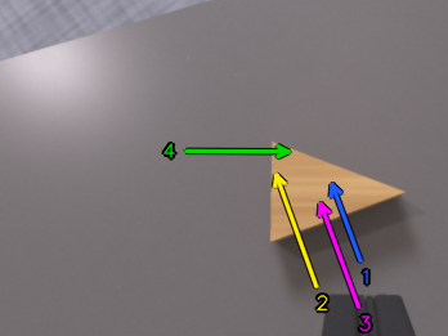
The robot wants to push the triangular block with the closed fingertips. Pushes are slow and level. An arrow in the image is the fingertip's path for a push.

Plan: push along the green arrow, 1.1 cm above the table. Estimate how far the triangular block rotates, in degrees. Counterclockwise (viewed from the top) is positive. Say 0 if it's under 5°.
-11
